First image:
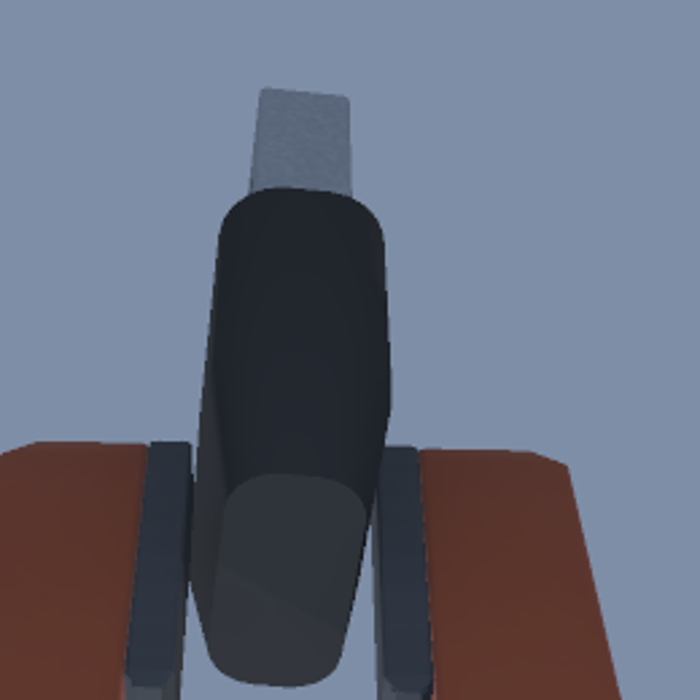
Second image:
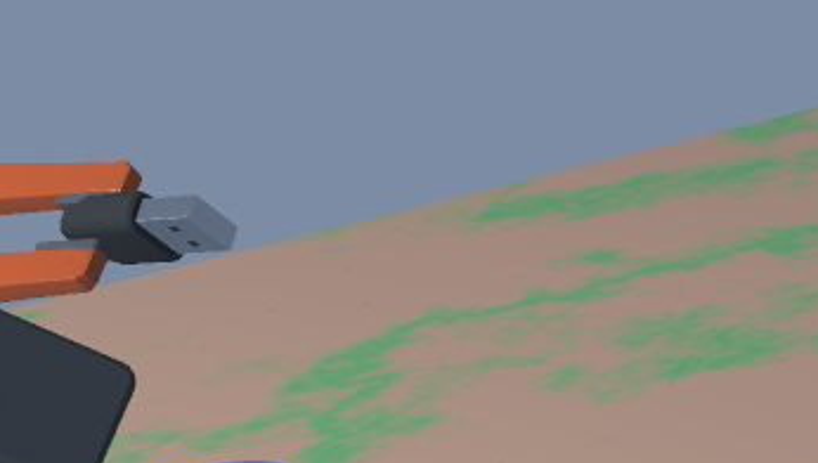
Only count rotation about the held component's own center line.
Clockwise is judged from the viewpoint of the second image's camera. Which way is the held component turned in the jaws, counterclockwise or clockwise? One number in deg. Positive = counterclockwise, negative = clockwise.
+5.5
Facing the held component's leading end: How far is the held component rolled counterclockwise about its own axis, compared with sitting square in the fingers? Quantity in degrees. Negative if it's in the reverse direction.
+5.5
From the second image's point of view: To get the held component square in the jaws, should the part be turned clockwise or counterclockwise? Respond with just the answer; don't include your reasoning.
Clockwise
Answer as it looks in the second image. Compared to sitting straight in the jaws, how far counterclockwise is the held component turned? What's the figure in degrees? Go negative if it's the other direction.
+5.5
